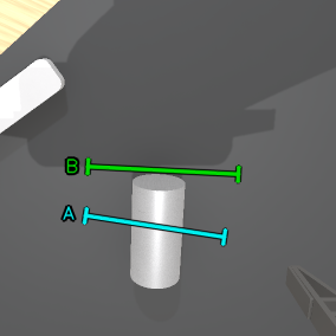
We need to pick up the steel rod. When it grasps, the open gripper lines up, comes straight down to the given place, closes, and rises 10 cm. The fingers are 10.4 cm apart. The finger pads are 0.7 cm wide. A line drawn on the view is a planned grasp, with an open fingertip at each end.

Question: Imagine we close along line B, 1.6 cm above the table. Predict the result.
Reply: The fingers miss it, and close on air.
